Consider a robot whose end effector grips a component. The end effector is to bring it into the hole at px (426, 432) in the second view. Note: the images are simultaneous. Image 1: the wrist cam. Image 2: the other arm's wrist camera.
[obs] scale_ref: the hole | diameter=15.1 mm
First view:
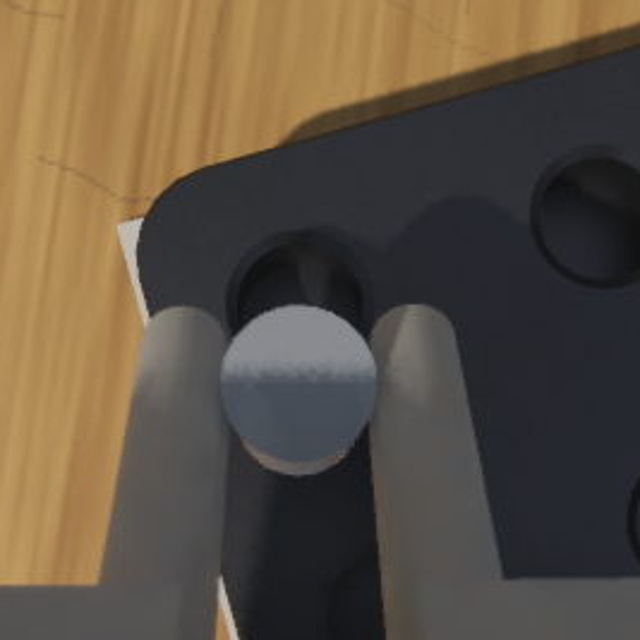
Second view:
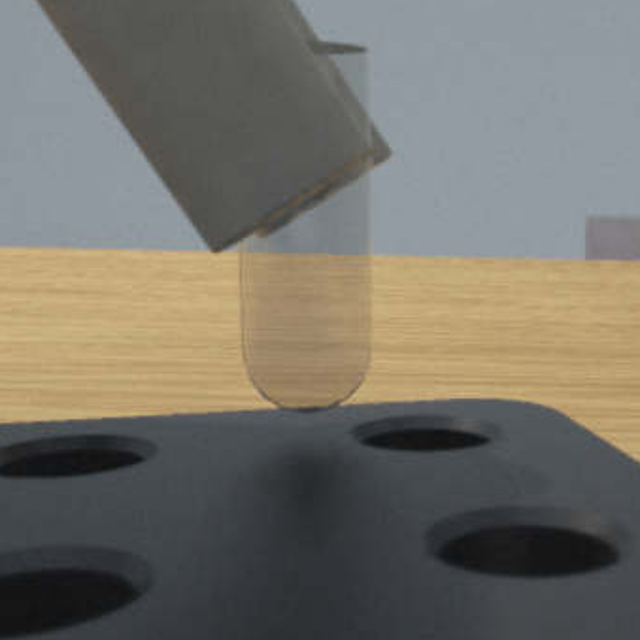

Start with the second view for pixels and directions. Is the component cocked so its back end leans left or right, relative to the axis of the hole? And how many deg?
0.0 deg
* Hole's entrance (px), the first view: (300, 302)
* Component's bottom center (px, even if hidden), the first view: (299, 414)
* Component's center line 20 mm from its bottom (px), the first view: (298, 400)
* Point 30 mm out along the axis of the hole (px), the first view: (300, 262)
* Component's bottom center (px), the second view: (308, 410)
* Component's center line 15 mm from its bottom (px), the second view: (306, 280)
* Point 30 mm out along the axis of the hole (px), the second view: (426, 169)
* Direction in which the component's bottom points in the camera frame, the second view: [-0.02, 0.99, 0.17]
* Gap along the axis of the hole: 2.5 mm
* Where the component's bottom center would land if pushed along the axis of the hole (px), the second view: (309, 431)
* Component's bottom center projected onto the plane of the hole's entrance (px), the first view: (299, 416)

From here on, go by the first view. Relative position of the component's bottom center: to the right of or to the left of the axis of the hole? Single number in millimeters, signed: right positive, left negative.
-0.1
